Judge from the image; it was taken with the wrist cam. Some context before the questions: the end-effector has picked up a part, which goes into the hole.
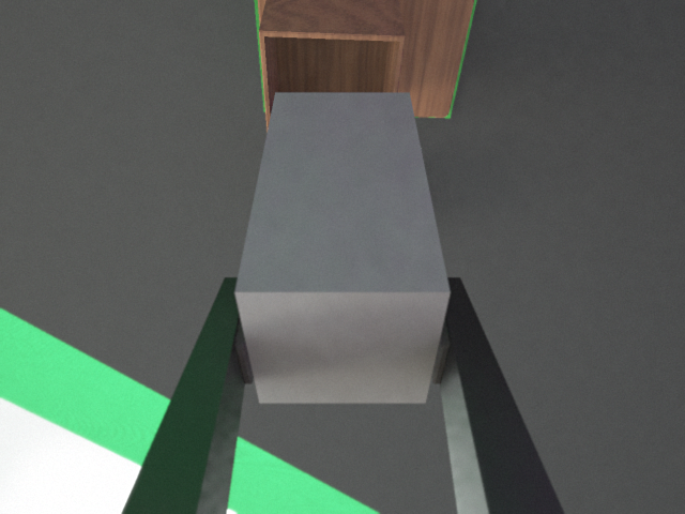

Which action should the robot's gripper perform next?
Tilt the part's rear end 4 degrees away from the camera, pivoting on its leading end. Roll it 2 degrees clockwise, as seen from its rear end. Move the part 3.9 mm left and 8.3 mm toward the camera. Then push it straight in.
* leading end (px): [342, 150]
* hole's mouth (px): [330, 99]
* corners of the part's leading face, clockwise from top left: [275, 92], [409, 92], [399, 199], [285, 199]
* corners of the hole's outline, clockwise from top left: [264, 36], [399, 41], [385, 152], [272, 149]
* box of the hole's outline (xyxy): [264, 36, 399, 152]
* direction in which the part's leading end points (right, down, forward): [0.00, -0.70, 0.72]
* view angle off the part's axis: 32 degrees
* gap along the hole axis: 15.8 mm
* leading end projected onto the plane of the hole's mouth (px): [342, 122]
